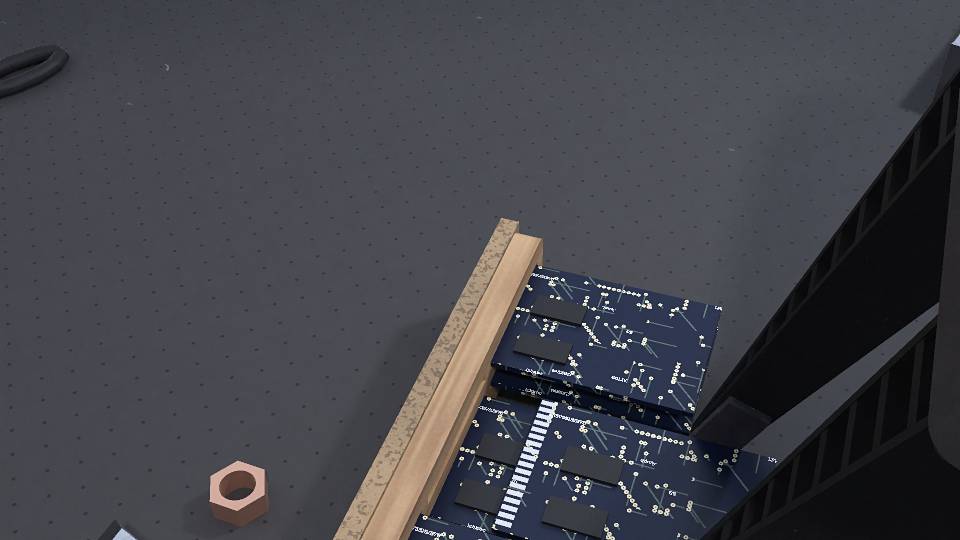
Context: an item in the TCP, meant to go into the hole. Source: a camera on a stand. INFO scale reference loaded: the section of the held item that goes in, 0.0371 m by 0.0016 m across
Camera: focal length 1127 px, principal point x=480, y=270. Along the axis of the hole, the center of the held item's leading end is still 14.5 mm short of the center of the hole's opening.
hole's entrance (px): x=458, y=435
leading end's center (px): x=517, y=462
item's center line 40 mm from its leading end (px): x=690, y=510
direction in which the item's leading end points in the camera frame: [-0.94, -0.22, 0.25]
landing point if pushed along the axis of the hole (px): x=457, y=445
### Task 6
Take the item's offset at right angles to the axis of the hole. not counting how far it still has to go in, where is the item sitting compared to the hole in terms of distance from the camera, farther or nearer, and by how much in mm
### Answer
farther, 2.2 mm
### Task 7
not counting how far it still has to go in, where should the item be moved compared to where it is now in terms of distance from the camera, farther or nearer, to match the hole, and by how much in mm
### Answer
nearer, 2.2 mm
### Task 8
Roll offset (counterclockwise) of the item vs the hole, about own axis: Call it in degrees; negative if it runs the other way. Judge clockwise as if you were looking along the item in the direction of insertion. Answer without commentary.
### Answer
+3.8
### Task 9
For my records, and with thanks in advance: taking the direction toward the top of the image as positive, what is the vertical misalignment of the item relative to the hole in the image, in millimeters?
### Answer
-2.3 mm
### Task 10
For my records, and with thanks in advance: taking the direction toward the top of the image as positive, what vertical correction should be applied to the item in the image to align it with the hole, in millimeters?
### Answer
+2.3 mm
